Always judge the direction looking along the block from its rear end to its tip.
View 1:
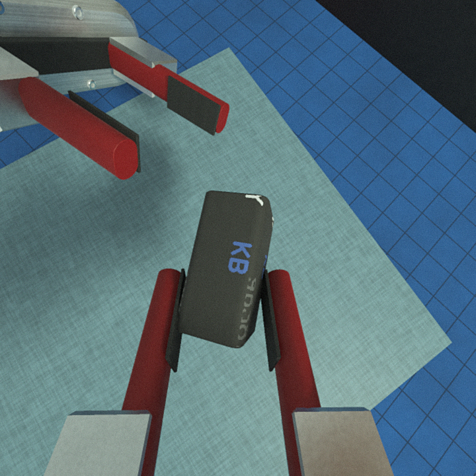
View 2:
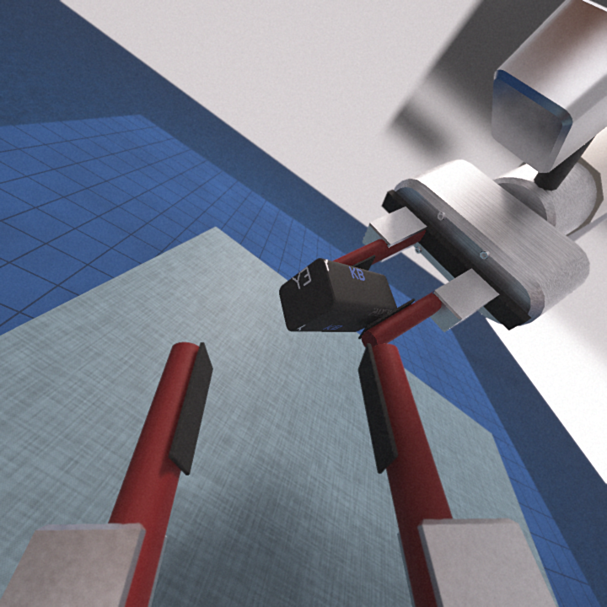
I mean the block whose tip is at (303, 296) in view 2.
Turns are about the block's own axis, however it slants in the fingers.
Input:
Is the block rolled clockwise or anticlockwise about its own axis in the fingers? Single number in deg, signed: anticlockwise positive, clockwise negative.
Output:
16
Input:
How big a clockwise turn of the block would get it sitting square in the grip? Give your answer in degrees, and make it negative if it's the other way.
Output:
16
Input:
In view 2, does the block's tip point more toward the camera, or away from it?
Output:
Toward
